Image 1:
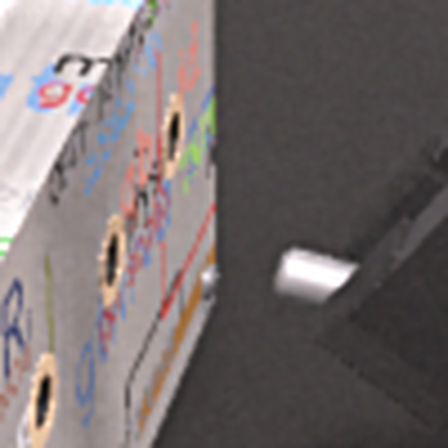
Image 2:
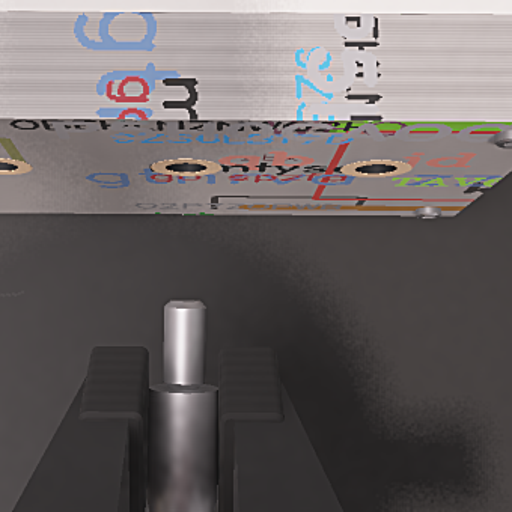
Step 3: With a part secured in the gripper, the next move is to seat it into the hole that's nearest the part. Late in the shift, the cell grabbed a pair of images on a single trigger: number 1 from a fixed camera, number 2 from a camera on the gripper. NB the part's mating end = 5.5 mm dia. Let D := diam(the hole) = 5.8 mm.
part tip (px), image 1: [279, 271]
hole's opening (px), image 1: [112, 260]
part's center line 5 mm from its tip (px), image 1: [325, 284]
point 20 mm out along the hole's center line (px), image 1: [296, 283]
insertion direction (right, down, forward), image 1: [-0.97, -0.11, 0.20]
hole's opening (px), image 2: [186, 167]
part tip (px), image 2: [185, 300]
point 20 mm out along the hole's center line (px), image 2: [184, 316]
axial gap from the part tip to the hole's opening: 18.1 mm
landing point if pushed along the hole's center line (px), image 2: [187, 165]
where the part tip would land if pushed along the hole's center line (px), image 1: [112, 251]

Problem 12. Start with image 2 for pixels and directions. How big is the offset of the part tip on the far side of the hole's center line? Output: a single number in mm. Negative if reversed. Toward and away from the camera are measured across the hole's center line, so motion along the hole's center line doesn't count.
-1.1

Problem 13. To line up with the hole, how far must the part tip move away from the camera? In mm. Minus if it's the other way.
1.1

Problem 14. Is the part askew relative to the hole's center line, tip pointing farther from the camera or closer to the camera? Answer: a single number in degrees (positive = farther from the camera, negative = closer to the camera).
-10

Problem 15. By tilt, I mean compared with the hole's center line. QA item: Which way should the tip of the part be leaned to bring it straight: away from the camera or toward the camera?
The tip should be leaned 10° away from the camera.

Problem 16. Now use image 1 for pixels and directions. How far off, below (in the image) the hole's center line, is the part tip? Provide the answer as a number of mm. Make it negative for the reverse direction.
-1.0

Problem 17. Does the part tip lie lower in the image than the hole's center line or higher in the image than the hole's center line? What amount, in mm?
higher, 1.0 mm
